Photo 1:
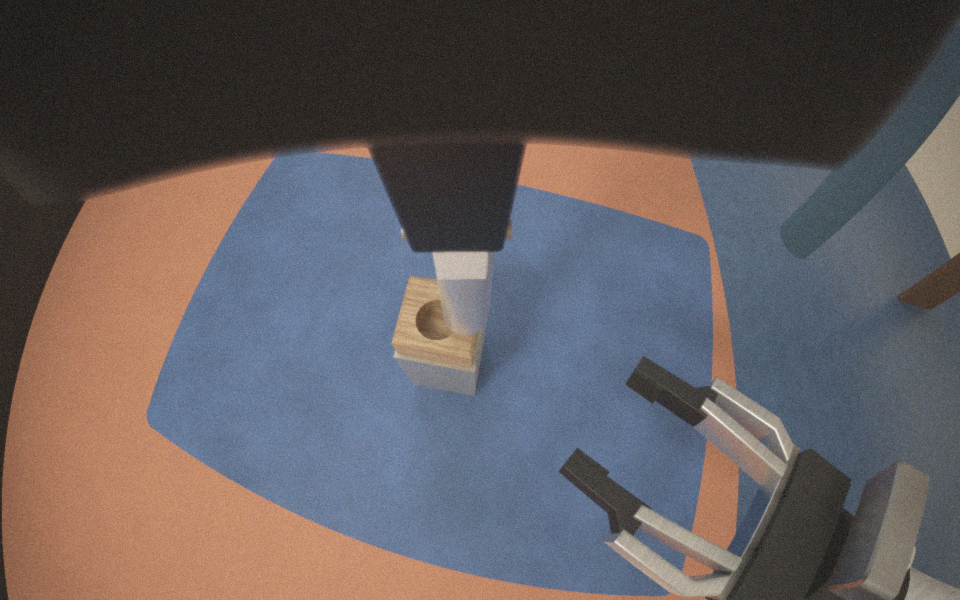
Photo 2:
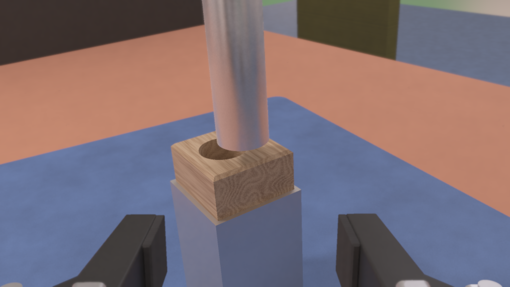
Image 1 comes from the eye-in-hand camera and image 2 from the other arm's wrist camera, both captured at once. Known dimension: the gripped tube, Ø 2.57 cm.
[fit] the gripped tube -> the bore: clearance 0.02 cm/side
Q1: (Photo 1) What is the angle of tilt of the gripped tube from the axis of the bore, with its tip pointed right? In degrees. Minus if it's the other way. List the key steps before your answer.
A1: Tip at x=465, y=314
30 mm back along its center line: x=465, y=291
If it were straight, that would be at x=465, y=291
The difference has a component of 0.0 px left
At about 2.0 px/mm, that's 0.0 / 2.0 = 0.0 mm
Its rear end leans asin(0.0 / 30) = 0° that way
So: 0
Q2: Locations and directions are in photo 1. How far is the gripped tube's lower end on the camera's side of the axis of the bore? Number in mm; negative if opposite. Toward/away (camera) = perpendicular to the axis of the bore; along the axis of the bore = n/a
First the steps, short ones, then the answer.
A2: Photo 1: tip at x=465, y=314, bore at x=436, y=319
Photo 2: tip at x=243, y=139, bore at x=223, y=148
Let g be the gap along the axis, d the offset away from photo 1's camera, and s the offset to the right in photo 1
s ≈ 17.3 mm
In photo 1 it looks -0.6 mm out along the axis: 0.37 g + 0.92 d - 0.09 s = -0.6
In photo 2 it looks 3.4 mm out along the axis: 0.9 g + 0.32 d - 0.31 s = 3.4
Solving: g = 10.9 mm, d = -3.4 mm
So: 3.4
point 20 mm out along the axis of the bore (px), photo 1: x=433, y=306
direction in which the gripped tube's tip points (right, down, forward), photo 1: [-0.02, 0.41, 0.91]
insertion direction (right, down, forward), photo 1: [-0.02, 0.41, 0.91]
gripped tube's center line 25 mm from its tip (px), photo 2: x=239, y=90
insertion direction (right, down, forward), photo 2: [0.06, 0.90, 0.43]
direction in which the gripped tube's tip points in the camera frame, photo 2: [0.06, 0.90, 0.43]
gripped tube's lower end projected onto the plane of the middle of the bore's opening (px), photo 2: x=244, y=158
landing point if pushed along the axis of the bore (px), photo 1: x=466, y=321
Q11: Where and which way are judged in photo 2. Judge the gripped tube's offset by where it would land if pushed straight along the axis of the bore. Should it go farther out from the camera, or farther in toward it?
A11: Farther out from the camera, 14.2 mm.
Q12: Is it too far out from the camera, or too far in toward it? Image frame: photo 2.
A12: Too far in toward the camera, 14.2 mm.
